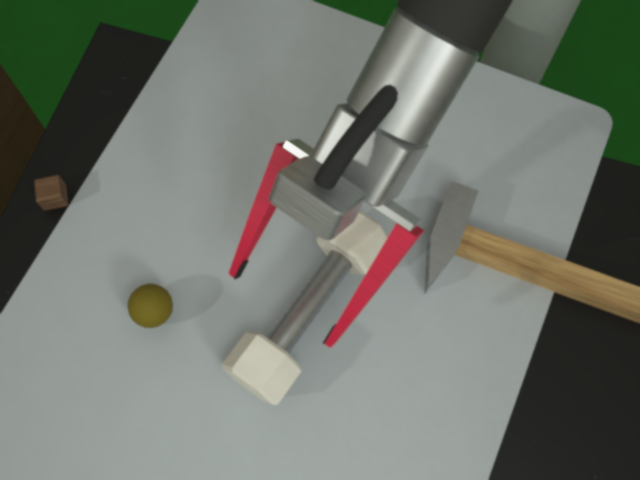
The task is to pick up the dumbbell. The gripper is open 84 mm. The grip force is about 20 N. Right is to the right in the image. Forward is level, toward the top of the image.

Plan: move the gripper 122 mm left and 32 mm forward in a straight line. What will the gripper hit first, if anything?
Nothing
